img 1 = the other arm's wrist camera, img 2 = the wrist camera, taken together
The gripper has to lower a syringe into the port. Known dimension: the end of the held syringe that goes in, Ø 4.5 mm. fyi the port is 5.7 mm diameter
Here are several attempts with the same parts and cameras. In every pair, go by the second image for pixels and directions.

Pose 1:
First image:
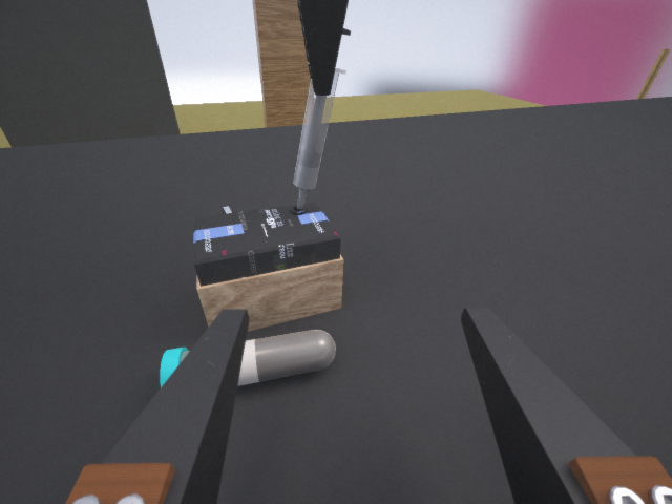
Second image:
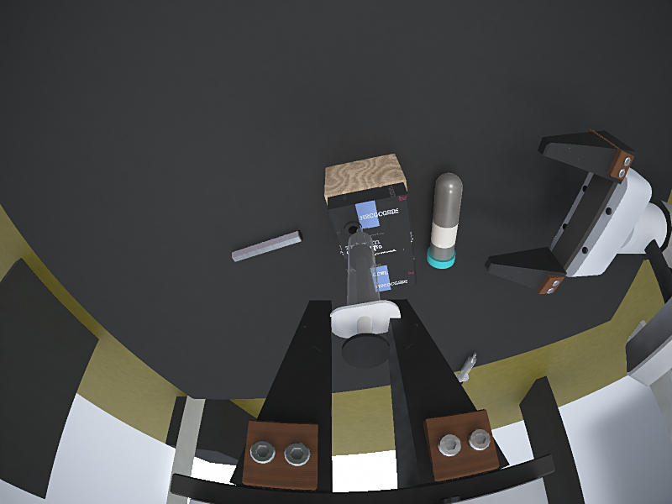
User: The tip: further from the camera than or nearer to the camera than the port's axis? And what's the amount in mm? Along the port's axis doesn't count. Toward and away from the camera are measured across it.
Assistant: nearer, 0.5 mm

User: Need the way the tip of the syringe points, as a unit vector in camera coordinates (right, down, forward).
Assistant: [0.03, -0.47, 0.88]

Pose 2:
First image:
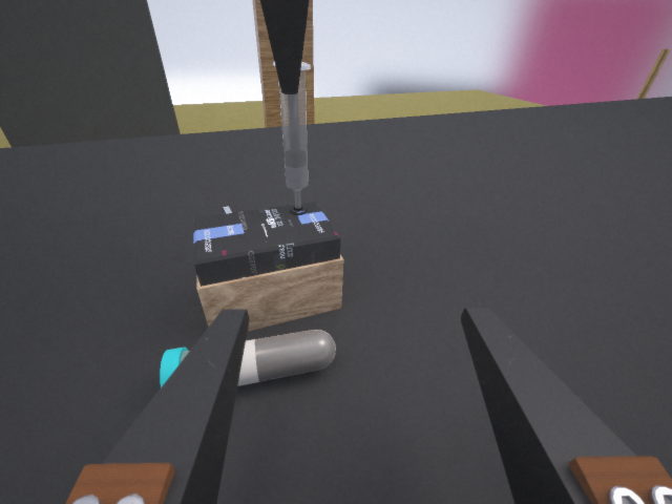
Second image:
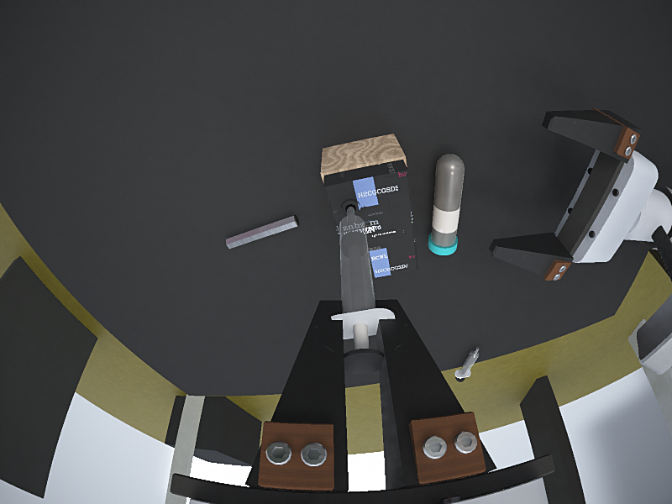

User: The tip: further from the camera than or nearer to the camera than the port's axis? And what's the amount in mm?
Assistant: 0.0 mm

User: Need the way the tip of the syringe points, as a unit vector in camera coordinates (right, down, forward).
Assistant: [-0.02, -0.64, 0.76]

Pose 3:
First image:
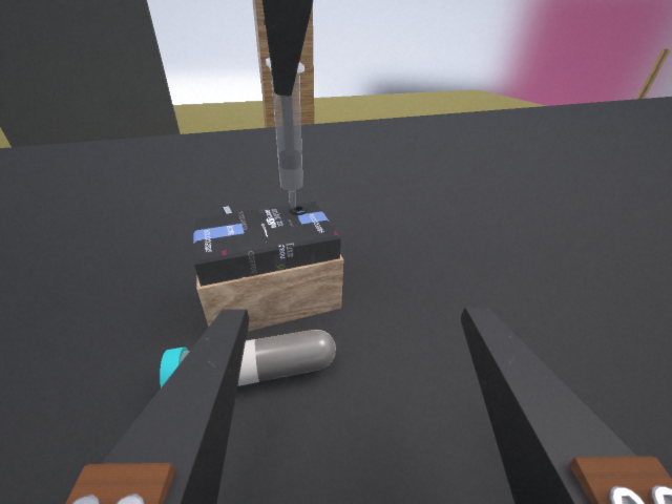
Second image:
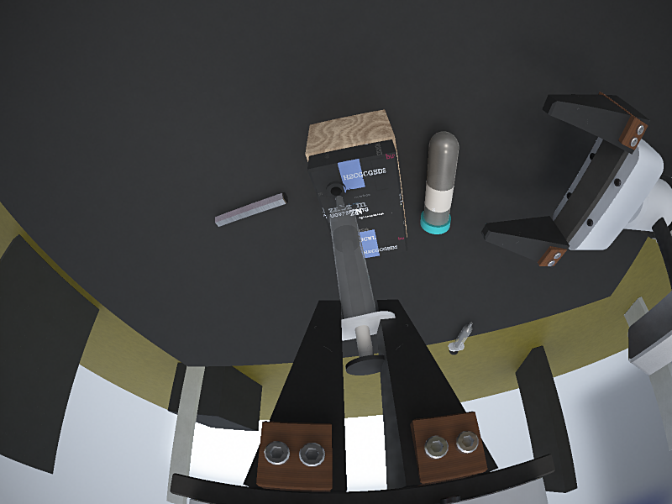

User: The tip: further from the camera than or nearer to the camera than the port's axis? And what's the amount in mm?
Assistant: further, 3.0 mm

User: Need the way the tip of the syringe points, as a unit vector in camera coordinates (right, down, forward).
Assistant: [-0.11, -0.73, 0.68]

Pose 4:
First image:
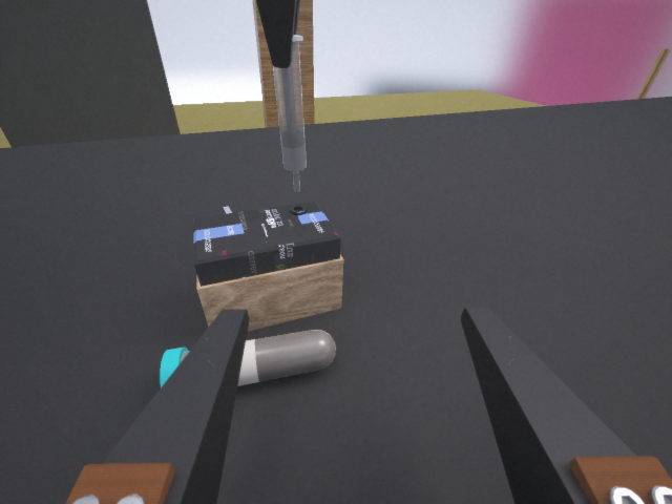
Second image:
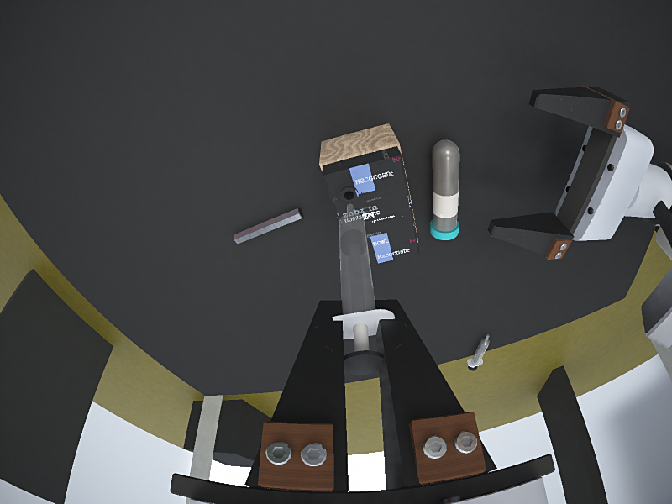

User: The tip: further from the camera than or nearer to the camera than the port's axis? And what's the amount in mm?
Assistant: further, 0.1 mm

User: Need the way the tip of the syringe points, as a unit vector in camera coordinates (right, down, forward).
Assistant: [-0.02, -0.67, 0.74]
